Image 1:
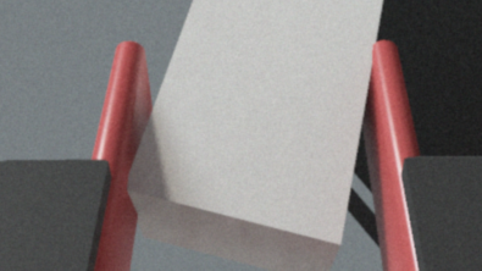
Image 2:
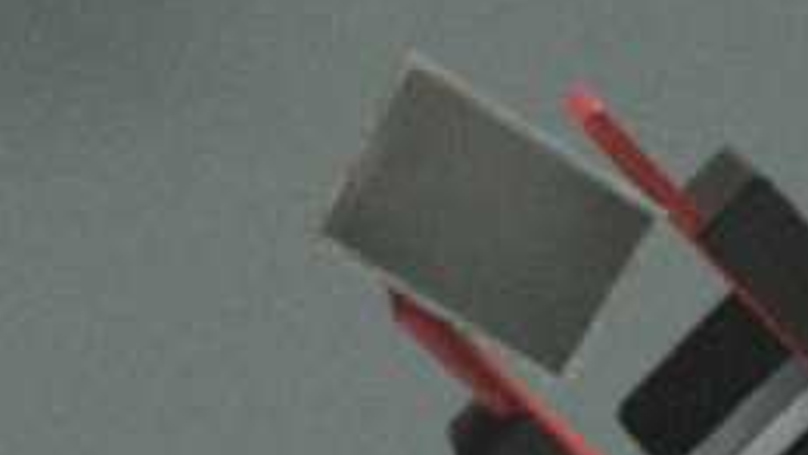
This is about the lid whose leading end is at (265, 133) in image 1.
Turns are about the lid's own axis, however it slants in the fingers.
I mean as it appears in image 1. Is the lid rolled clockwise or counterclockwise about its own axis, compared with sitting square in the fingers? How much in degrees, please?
clockwise, 14.2°
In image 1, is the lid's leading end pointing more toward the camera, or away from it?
away
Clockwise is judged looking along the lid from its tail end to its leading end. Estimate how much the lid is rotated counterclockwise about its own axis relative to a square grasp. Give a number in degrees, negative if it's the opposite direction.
-14.2
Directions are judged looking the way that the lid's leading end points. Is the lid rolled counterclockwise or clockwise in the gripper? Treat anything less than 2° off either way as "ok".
clockwise
